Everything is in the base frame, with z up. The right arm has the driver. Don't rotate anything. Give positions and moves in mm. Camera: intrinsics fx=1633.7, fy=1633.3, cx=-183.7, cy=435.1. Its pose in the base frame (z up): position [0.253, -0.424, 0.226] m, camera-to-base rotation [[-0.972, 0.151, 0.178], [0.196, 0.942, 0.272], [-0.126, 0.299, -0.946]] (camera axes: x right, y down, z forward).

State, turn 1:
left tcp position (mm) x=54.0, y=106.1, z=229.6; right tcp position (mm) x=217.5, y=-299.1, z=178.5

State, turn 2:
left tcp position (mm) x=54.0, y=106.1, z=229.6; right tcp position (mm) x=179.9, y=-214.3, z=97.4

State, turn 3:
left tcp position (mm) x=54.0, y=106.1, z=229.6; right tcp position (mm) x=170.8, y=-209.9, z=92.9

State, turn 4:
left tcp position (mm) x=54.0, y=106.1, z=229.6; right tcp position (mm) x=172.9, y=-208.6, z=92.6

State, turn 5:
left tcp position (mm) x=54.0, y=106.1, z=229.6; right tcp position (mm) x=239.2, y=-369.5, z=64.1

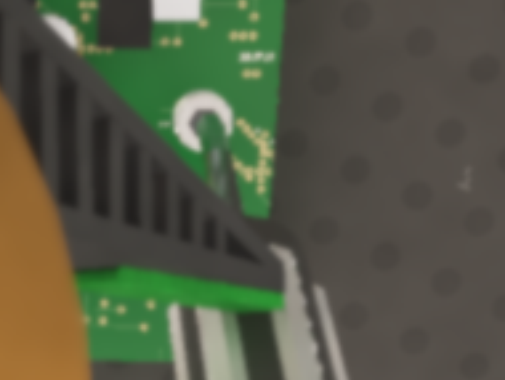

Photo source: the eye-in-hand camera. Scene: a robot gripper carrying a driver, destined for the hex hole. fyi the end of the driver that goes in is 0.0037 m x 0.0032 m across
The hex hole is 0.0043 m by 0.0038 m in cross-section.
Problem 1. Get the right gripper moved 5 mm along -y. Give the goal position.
x=239.2, y=-374.5, z=64.1
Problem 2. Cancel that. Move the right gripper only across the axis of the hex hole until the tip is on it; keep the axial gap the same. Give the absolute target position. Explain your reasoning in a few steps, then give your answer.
Now at x=239.2, y=-369.5, z=64.1
Move by x=0.5, y=0.2, z=0.0
x: 239.2 + 0.5 = 239.7
y: -369.5 + 0.2 = -369.3
z: 64.1 + 0.0 = 64.1
Answer: x=239.7, y=-369.3, z=64.1
